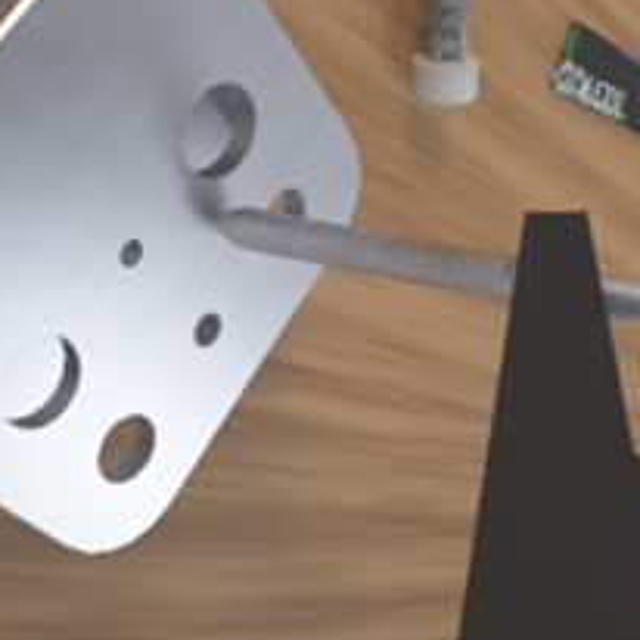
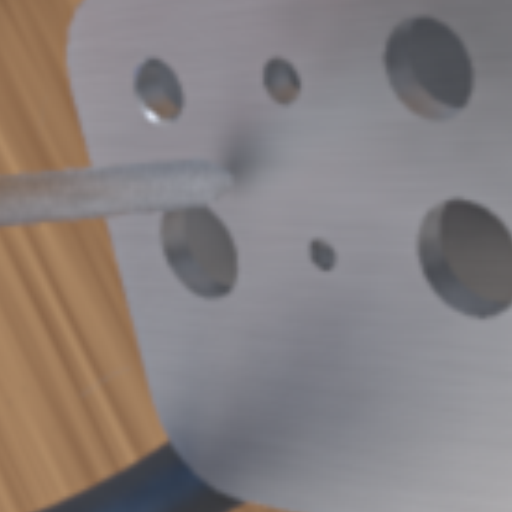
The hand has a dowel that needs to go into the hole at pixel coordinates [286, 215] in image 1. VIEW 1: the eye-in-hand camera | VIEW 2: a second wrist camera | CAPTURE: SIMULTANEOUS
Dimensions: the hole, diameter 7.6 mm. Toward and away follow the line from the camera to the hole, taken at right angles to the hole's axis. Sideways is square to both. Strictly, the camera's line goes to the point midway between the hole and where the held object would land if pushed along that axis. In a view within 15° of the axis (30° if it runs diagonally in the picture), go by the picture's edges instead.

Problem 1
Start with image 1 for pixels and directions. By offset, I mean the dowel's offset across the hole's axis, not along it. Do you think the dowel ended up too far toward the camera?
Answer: Yes

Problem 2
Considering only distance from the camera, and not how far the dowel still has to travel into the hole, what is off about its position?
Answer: It is too close to the camera

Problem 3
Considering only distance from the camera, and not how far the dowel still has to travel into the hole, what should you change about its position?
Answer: Move it farther from the camera

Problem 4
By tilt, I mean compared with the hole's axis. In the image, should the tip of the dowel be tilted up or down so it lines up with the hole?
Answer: up

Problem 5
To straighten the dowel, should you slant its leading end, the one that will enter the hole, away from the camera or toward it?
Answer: away

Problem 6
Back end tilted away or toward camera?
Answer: away

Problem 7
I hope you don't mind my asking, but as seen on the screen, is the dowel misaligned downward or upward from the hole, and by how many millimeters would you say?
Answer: Downward, 4.4 mm
